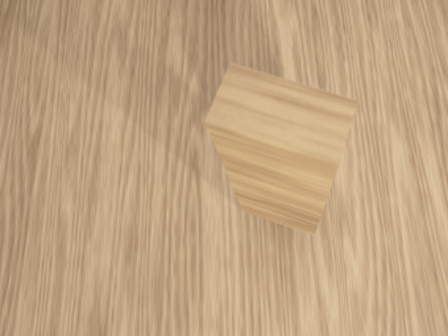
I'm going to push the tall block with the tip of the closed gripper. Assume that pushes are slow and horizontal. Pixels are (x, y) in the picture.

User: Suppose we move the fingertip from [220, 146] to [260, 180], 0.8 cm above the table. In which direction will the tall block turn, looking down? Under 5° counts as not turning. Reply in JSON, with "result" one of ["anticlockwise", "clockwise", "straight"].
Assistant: {"result": "straight"}
